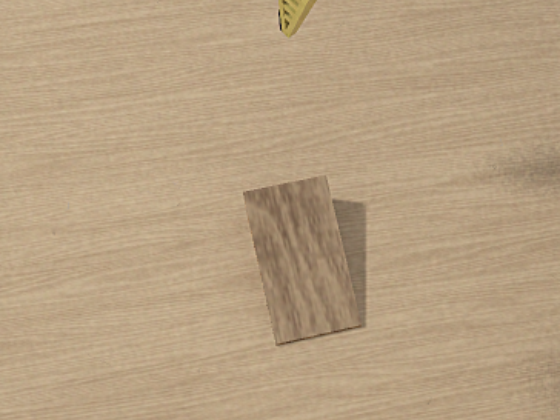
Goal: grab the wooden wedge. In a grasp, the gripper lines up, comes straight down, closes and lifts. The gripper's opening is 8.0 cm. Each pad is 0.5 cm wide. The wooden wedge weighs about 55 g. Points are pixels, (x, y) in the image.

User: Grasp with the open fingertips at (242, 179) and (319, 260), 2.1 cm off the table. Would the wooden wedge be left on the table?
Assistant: Yes
